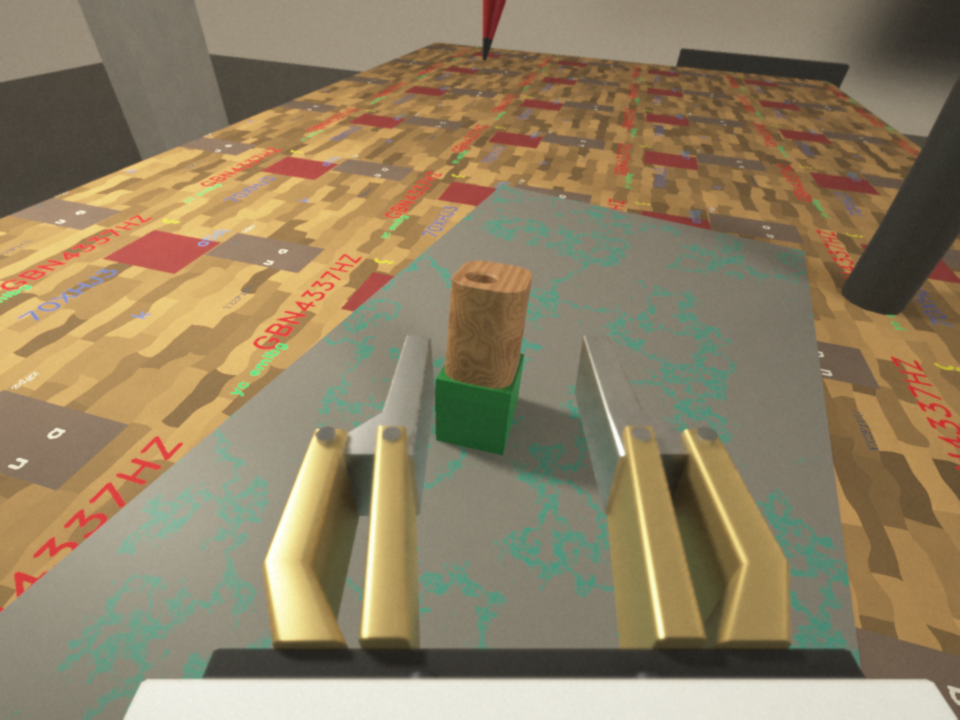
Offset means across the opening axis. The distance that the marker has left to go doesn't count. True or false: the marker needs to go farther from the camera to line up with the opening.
False
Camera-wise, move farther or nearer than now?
Nearer
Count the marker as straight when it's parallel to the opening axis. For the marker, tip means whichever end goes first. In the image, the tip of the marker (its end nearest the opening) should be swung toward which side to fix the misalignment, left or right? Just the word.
right
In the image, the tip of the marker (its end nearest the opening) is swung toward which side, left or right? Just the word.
left
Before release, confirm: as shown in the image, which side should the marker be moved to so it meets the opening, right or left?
Right
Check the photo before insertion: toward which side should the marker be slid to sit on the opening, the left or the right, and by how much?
The right, 8 mm
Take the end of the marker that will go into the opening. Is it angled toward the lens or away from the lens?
Toward the lens
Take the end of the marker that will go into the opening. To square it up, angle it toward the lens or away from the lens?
Away from the lens
